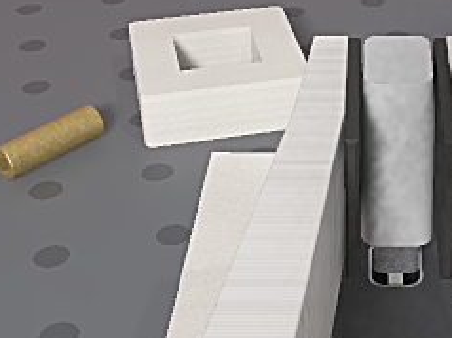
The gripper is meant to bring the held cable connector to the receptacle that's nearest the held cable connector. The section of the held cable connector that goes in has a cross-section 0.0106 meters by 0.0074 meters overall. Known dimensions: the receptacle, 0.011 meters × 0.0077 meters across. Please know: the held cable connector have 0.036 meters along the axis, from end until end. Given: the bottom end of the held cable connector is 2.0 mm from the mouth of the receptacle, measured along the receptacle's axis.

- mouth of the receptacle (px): [395, 263]
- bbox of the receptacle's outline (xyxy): [371, 243, 420, 285]
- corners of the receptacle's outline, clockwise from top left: [372, 243], [417, 243], [420, 285], [371, 284]
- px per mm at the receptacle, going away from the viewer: 3.8
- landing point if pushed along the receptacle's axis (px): [395, 263]
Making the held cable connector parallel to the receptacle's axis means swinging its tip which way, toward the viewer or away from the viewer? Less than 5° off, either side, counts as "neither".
neither
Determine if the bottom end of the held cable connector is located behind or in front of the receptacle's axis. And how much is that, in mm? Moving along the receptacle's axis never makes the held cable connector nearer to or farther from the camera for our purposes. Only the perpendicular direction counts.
0.0 mm
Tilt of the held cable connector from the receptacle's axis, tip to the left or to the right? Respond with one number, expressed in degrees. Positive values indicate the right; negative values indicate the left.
0
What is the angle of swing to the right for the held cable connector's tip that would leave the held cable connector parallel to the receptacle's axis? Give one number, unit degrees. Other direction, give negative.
0
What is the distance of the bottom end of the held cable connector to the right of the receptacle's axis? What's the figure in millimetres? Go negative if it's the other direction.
0.0
